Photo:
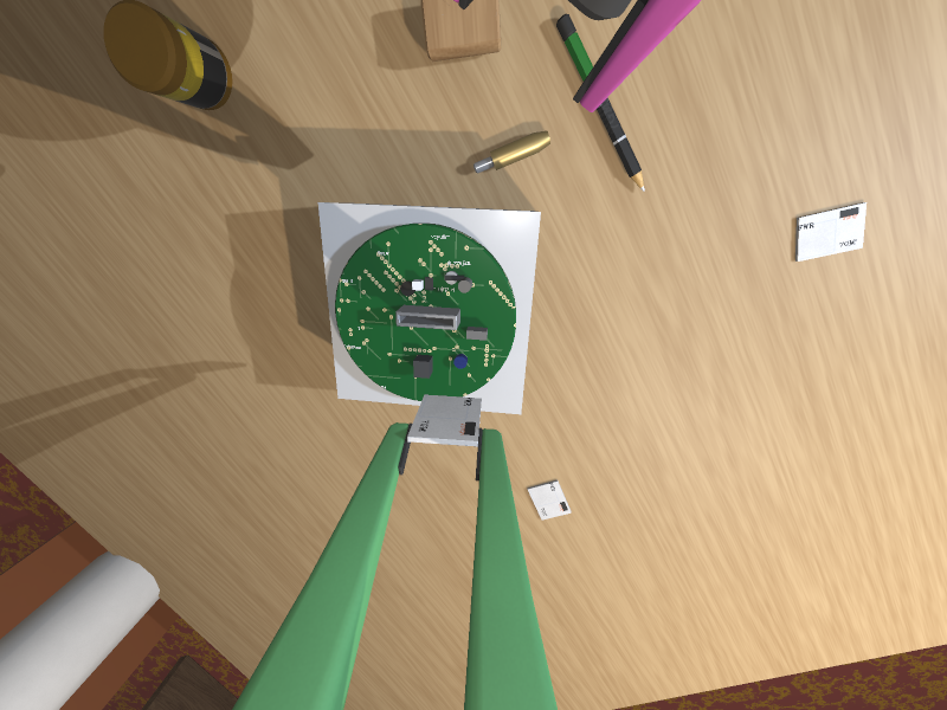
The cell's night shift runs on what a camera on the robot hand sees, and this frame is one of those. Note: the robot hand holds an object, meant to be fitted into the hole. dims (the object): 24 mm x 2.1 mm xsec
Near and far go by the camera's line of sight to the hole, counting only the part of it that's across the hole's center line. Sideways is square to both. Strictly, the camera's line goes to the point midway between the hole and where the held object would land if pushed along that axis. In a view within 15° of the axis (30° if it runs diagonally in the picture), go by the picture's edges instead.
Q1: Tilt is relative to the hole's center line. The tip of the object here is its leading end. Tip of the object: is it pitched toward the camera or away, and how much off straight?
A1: Away, 2°
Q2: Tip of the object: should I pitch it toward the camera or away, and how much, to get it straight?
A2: Toward, 2°
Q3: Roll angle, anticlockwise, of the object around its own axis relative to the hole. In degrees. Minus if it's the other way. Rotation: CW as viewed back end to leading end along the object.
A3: 0
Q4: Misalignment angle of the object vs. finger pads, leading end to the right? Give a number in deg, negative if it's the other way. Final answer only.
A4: 0
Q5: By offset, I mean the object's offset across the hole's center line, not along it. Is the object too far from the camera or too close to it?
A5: Too far from the camera, by 14.3 mm.
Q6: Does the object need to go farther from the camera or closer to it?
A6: Closer to the camera, by 14.3 mm.
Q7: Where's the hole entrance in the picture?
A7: (425, 321)
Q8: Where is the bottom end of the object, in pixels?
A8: (452, 398)
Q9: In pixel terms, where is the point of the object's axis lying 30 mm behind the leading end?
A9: (443, 438)
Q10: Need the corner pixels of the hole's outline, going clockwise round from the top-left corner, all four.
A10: (399, 315), (452, 319), (452, 326), (399, 322)
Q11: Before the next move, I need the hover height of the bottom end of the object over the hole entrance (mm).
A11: 28.7 mm
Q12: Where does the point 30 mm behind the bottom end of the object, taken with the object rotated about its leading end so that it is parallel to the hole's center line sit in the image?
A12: (439, 439)
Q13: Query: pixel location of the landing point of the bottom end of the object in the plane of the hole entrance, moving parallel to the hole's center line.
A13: (462, 370)
